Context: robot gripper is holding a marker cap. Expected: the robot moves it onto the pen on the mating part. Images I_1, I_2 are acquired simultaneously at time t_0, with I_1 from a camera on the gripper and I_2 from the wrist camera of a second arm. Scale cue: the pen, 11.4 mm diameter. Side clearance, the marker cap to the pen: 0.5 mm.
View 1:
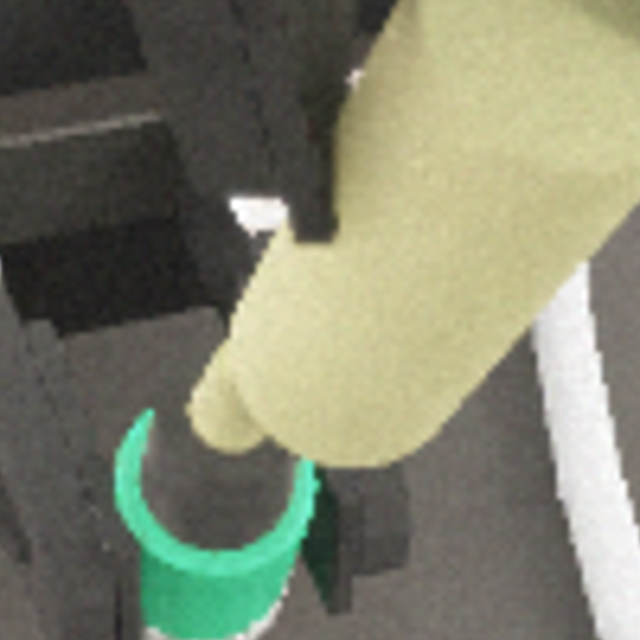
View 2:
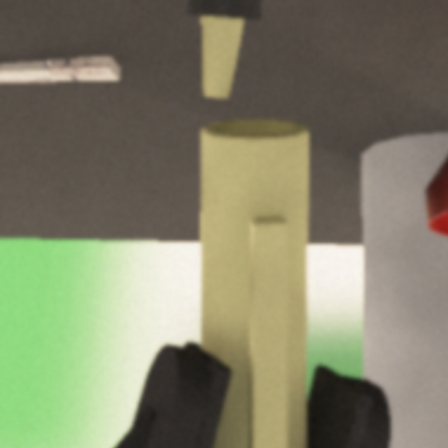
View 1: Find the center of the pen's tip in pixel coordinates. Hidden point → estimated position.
(243,360)

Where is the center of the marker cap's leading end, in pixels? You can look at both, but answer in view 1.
(345,357)

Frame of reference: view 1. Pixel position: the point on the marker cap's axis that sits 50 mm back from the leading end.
(567,35)

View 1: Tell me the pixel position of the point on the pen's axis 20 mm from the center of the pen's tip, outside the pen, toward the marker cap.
(269,245)

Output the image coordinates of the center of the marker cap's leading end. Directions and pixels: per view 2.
(255,127)

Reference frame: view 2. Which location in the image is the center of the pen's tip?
(216,96)

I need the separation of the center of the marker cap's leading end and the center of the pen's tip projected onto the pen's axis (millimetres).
4.1 mm

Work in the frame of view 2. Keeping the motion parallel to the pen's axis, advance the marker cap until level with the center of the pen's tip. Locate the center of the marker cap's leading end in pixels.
(258,97)

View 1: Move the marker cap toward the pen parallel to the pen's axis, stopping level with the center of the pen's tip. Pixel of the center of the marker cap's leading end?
(338,378)

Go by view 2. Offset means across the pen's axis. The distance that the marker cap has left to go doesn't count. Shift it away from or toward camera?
Toward

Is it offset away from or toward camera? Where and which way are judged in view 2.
Away

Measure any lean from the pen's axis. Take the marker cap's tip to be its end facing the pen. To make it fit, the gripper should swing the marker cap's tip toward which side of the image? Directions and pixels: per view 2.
Right

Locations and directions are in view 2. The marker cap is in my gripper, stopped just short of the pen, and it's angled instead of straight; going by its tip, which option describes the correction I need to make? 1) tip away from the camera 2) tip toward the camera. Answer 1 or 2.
1

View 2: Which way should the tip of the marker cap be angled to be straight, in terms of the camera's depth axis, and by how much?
Away from the camera, 3°

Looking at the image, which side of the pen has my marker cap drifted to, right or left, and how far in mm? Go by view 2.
Right, 5.7 mm

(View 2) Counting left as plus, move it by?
5.7 mm
